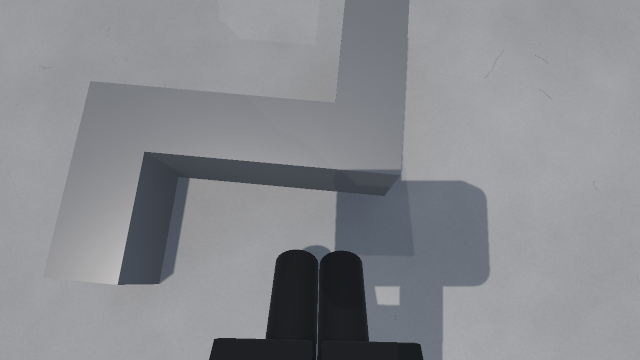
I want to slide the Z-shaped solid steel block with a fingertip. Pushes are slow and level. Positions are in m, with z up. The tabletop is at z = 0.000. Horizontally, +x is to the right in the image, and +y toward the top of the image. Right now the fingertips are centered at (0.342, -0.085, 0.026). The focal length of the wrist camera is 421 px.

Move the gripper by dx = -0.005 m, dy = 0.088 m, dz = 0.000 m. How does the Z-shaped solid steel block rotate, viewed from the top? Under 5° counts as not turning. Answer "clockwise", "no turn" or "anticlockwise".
anticlockwise

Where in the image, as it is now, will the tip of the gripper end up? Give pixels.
(304, 12)

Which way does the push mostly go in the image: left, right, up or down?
up

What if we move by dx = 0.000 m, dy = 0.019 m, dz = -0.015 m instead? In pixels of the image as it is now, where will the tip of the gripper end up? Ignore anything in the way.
(319, 209)

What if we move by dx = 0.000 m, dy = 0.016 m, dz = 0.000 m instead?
(319, 210)

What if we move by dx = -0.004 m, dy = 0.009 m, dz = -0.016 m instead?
(307, 237)
